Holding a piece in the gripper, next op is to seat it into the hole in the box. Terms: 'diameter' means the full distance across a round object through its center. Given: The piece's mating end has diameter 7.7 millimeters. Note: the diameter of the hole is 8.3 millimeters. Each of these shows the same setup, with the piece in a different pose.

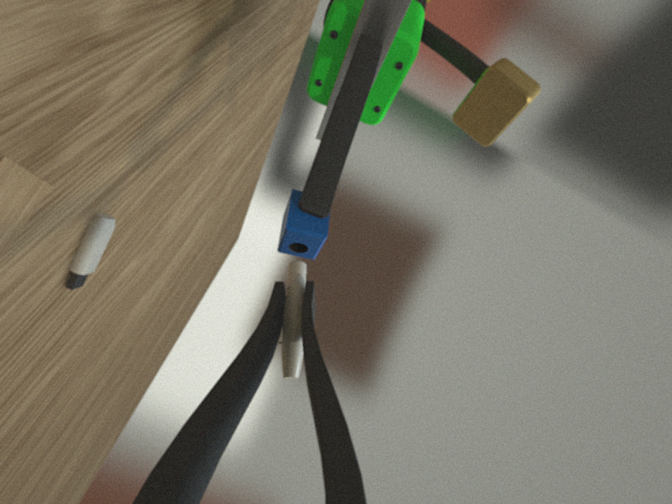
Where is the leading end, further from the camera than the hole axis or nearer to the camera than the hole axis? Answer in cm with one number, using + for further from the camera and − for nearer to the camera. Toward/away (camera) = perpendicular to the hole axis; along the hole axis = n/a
-0.2
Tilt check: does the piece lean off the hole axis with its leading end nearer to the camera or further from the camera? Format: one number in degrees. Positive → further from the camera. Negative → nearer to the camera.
-1
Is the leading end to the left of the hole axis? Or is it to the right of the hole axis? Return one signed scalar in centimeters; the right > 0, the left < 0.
0.1
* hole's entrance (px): [298, 248]

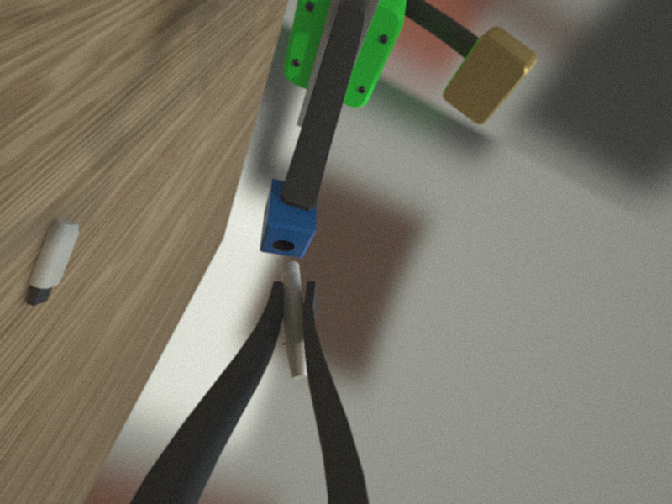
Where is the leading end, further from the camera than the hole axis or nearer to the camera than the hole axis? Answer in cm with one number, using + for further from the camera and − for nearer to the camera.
1.5
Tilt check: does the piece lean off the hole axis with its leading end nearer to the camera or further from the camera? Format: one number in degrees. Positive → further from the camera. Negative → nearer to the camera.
1
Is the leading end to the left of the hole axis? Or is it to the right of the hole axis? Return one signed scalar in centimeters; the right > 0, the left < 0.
0.3
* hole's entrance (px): [283, 246]

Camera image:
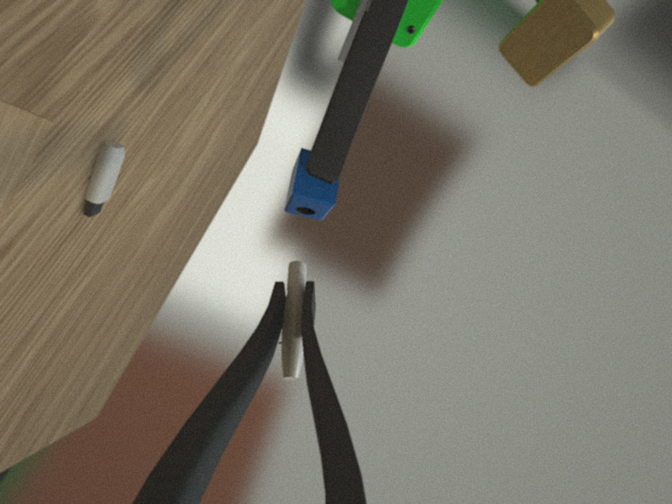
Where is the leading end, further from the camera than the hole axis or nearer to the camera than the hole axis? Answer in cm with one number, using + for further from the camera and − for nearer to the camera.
0.5
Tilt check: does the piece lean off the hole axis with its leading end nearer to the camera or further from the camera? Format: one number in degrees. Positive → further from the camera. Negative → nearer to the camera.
16
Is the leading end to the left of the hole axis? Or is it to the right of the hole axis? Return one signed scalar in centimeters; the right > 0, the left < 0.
0.1
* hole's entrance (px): [305, 211]

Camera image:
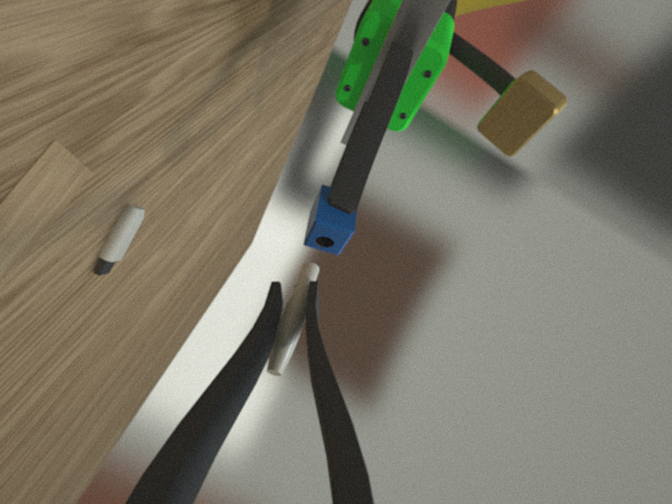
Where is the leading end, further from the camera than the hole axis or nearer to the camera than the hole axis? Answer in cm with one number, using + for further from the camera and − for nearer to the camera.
-0.1
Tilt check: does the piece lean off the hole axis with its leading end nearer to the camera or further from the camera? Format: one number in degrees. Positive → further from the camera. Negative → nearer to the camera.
2
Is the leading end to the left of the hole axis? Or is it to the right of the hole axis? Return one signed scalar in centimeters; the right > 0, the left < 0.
-0.4
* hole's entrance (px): [324, 242]

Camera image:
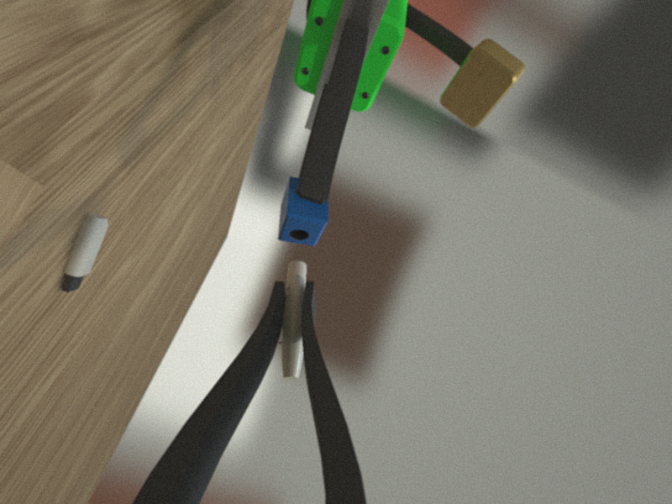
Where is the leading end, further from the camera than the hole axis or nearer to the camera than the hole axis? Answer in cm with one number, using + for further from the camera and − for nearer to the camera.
0.0
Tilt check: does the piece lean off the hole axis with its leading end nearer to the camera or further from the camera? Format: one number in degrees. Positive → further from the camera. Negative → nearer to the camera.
0
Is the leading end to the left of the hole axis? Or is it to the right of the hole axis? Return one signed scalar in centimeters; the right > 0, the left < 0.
0.0
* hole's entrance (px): [299, 235]

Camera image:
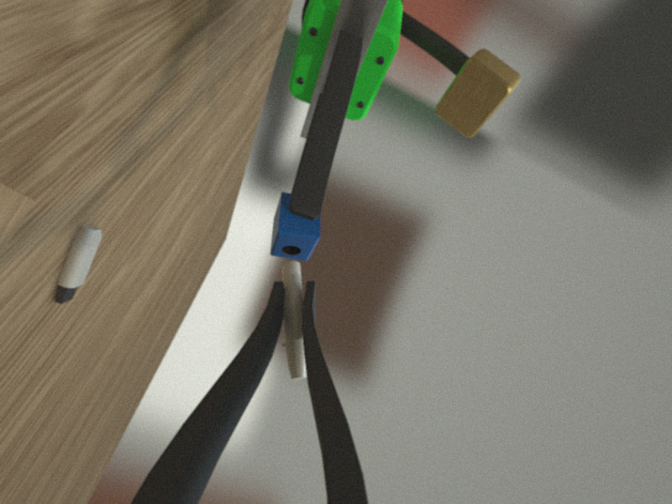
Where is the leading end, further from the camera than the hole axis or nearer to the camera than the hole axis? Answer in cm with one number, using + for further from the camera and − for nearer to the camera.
-0.3
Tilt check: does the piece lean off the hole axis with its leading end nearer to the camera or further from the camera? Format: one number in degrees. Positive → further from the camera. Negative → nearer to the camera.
-2
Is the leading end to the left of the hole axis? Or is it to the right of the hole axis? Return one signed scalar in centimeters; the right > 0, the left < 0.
0.0
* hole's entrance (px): [291, 250]

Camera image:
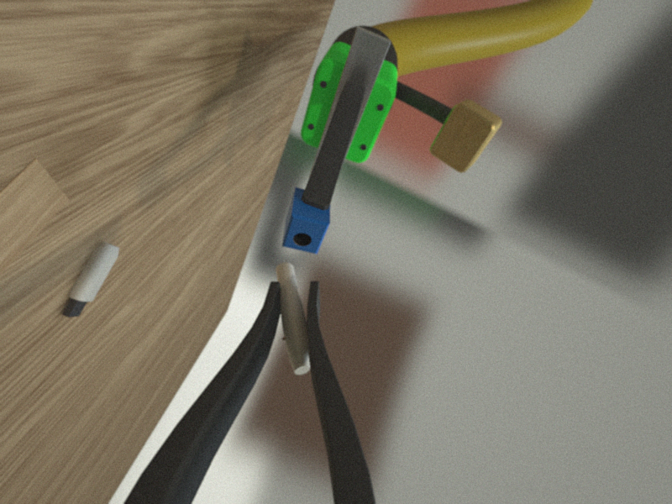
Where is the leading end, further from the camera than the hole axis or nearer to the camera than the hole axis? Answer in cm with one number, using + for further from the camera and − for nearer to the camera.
-0.1
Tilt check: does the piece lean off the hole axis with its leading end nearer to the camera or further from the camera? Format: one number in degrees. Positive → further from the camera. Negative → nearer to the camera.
-1
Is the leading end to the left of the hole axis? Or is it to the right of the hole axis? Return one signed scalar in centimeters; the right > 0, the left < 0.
-0.7
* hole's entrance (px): [302, 239]

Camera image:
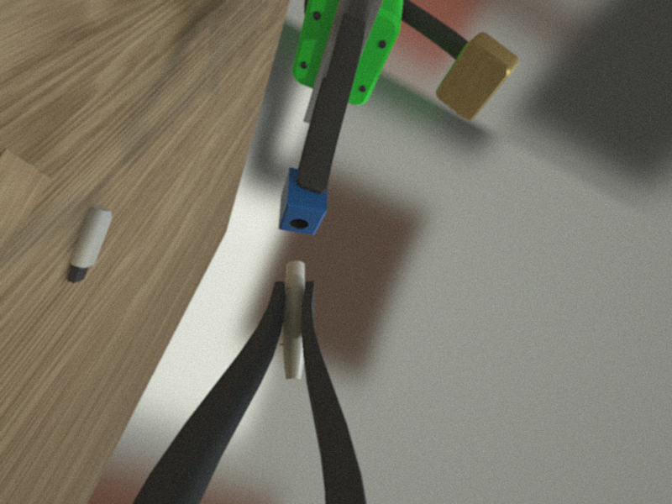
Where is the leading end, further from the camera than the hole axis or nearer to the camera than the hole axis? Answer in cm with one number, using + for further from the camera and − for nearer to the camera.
-0.4
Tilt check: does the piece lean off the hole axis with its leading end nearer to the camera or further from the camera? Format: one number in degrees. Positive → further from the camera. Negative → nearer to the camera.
-3
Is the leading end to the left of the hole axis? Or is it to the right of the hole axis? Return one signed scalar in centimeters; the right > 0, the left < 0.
-0.1
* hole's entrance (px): [299, 224]
